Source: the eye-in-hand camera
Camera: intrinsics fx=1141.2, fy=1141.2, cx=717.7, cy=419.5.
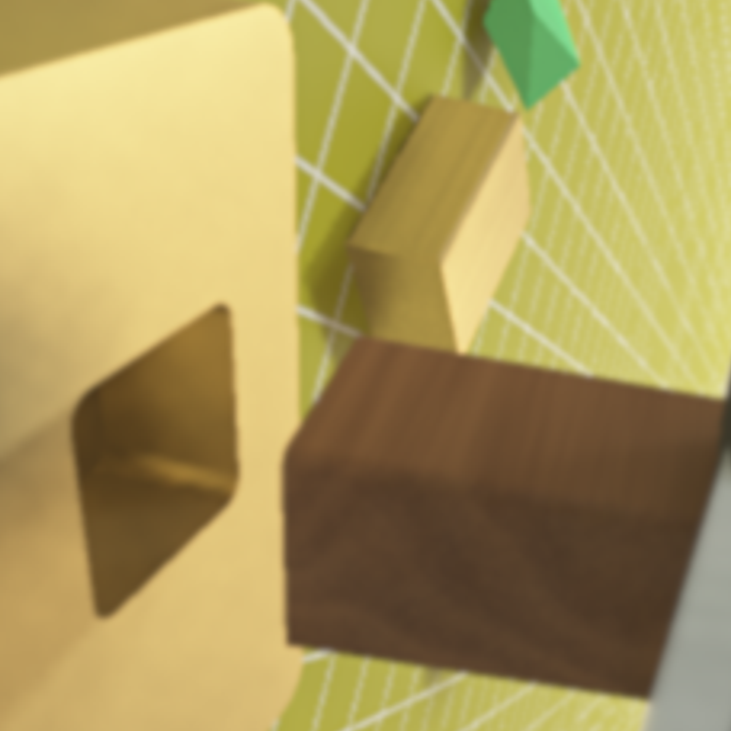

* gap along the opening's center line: 15.1 mm
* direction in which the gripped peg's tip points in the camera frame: [-0.98, -0.17, -0.07]
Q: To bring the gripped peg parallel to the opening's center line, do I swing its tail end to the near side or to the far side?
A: near side
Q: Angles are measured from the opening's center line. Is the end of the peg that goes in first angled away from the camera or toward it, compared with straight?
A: toward
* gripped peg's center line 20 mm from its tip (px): (551, 523)
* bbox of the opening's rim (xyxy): [66, 293, 241, 632]
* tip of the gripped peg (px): (325, 486)
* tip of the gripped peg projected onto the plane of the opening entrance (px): (165, 445)
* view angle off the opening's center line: 61 deg
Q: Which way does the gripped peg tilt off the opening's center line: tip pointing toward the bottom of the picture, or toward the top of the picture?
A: down
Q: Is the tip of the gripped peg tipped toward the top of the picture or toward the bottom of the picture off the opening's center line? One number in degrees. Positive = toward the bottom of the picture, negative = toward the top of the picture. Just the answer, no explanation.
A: 5
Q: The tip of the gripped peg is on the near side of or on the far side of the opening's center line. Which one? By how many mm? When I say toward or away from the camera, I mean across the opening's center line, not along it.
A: 0.8 mm to the near side
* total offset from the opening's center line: 1.2 mm
